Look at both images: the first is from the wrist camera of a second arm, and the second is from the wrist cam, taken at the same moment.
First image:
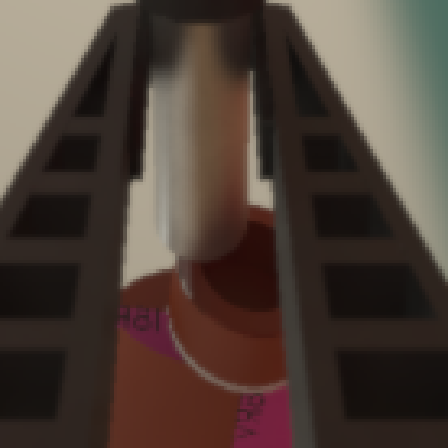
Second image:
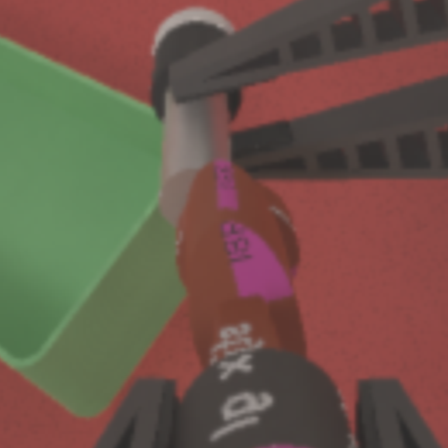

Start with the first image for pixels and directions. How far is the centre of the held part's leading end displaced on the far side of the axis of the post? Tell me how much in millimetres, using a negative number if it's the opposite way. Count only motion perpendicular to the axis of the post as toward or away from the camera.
-5
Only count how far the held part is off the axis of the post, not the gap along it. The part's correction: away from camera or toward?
Away from the camera.
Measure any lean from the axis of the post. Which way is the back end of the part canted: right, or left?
It's canted left.
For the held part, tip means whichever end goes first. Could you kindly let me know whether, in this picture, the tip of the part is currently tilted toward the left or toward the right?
The tip is tilted toward the right.
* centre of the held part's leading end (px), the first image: (251, 263)
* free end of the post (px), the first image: (201, 218)
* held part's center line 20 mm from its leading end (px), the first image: (231, 368)
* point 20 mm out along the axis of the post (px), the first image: (201, 315)
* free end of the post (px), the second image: (196, 200)
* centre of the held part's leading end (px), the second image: (234, 232)
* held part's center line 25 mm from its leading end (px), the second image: (244, 301)
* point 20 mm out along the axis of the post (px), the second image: (196, 265)
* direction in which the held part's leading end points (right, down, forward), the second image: [-0.09, -0.23, 0.97]
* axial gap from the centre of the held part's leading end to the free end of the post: 2 mm
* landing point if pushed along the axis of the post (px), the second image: (234, 225)
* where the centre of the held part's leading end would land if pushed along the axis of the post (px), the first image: (251, 252)
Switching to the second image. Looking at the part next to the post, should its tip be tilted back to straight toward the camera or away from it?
Its tip should be tilted back toward the camera.
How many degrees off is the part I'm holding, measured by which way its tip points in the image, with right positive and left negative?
-2°
